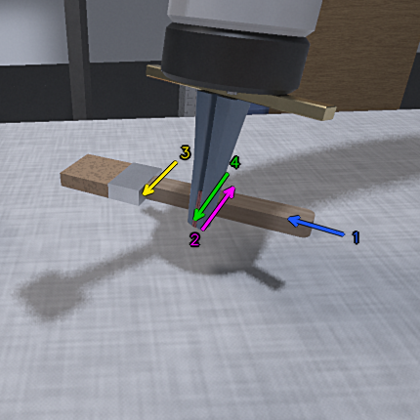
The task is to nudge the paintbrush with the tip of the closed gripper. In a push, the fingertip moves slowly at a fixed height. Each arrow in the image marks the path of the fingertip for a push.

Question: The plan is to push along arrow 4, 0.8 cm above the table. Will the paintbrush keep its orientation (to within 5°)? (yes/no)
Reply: no

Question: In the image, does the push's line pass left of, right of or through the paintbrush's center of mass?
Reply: Right of it

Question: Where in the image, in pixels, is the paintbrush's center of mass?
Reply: [156, 188]

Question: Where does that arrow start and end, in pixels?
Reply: From [227, 174] to [195, 218]
